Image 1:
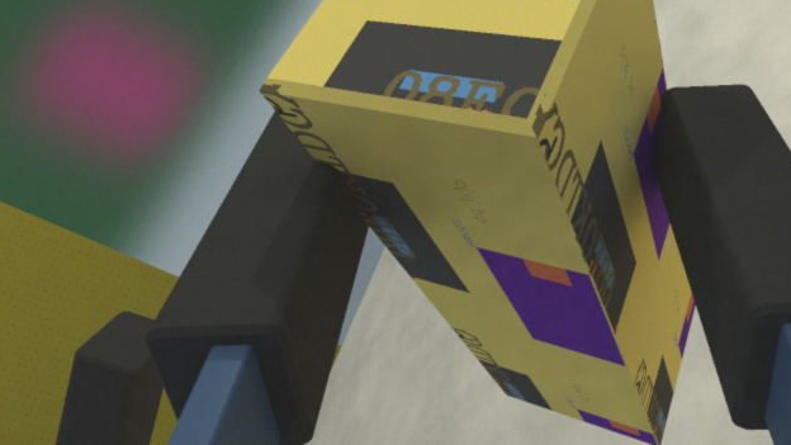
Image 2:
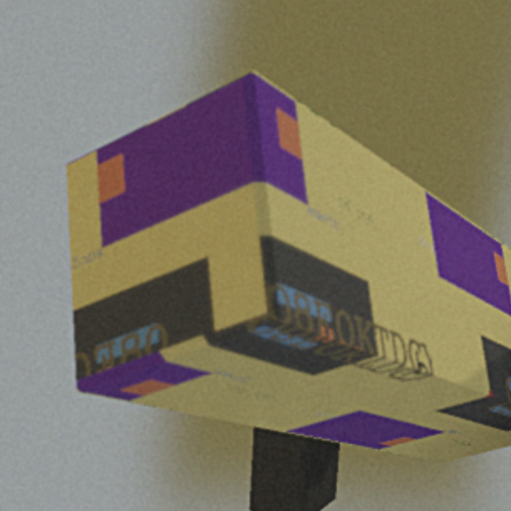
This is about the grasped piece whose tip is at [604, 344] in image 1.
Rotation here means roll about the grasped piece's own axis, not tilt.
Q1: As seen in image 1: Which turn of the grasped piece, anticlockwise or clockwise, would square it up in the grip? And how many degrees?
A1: Anticlockwise, 23.4°

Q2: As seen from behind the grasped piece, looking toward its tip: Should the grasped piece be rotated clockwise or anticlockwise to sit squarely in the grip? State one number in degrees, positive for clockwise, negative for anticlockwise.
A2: -23.4

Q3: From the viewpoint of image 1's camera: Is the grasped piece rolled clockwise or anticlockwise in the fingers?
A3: Clockwise

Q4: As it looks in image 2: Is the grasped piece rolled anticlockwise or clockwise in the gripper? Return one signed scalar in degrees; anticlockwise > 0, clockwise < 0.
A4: 23.4
